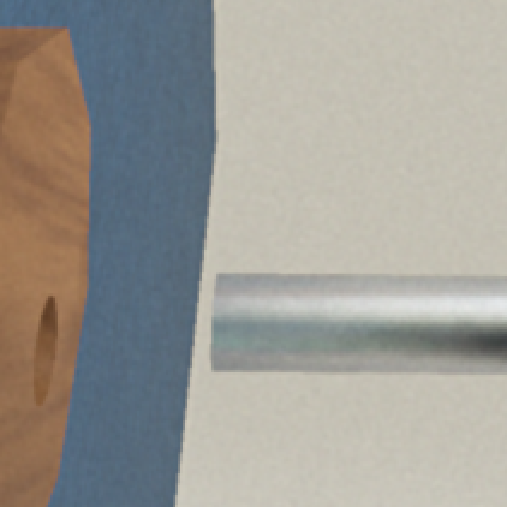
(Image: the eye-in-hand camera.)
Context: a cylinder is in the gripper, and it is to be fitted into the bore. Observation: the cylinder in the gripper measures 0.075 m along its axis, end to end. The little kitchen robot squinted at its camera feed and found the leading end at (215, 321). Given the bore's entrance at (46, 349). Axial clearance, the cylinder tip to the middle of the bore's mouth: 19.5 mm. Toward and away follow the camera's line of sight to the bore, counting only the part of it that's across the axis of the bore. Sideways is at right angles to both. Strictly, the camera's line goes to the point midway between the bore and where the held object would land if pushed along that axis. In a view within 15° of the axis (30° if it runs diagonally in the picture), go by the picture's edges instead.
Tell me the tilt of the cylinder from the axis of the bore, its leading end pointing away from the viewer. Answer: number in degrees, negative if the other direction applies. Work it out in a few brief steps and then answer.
Leading end at (215, 321)
30 mm back along its center line: (467, 323)
If it were straight, that would be at (466, 319)
The difference has a component of 0.4 px toward the viewer
At about 1.34 px/mm, that's 0.4 / 1.34 = 0.3 mm
Its back end leans asin(0.3 / 30) = 1° that way, so its leading end points away from the viewer
Final answer: +1
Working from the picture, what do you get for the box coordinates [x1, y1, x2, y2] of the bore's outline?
[33, 295, 57, 406]
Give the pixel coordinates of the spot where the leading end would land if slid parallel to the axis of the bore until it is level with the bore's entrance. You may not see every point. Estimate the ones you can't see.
(48, 322)
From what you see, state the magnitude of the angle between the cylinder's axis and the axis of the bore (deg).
1 degree
